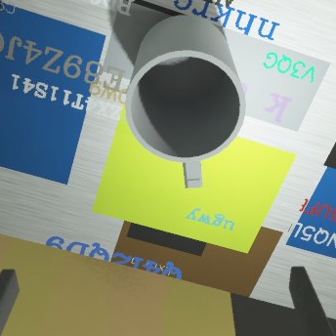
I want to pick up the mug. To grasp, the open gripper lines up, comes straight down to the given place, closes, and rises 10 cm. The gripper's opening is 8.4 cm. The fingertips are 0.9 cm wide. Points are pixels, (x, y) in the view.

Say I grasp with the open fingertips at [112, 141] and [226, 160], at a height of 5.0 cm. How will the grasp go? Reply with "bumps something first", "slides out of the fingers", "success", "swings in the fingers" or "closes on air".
success
